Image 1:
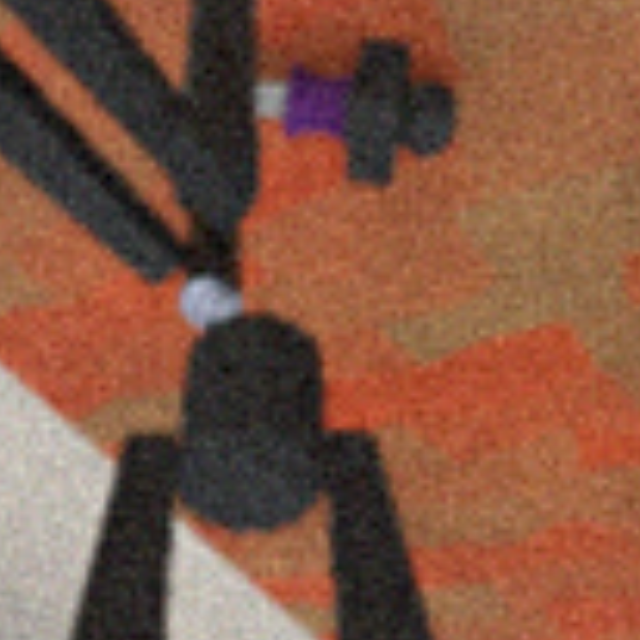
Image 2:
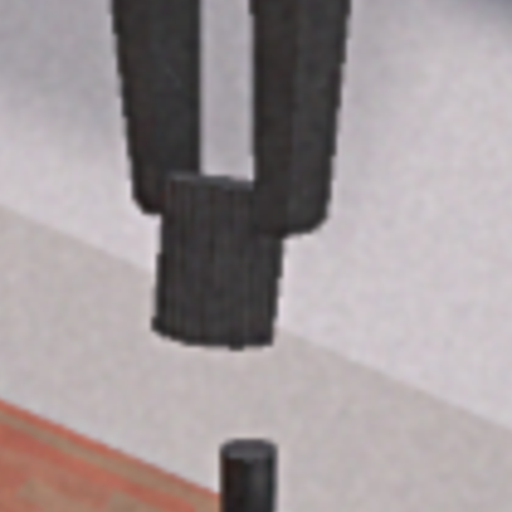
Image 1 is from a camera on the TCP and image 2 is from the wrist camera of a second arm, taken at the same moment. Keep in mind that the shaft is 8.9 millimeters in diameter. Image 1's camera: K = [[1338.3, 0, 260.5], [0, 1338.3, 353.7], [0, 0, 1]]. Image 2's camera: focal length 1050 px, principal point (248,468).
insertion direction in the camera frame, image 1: [-0.01, -0.55, 0.84]

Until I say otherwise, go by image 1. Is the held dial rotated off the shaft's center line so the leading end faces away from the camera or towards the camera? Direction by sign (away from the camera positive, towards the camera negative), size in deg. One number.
-7.1

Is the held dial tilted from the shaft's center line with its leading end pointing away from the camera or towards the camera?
towards
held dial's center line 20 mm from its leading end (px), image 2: (226,198)

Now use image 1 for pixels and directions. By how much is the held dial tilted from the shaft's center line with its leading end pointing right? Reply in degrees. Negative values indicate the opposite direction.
2.0
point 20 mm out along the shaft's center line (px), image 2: (247,321)
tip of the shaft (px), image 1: (211,304)
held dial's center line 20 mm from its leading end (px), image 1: (249,469)
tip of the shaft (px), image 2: (248,448)
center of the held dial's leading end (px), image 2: (213,335)

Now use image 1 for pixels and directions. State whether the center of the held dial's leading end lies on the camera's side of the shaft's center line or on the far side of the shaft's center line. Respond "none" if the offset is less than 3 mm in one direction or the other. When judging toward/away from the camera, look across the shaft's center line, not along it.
none
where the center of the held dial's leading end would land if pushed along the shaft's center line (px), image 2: (215,440)
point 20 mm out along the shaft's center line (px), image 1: (208,382)
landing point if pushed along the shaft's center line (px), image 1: (254,298)
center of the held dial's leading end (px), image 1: (254,363)

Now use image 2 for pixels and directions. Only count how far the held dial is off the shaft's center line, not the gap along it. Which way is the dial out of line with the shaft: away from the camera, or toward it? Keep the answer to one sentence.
It is out of line away from the camera.

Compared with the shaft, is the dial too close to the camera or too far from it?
Too far
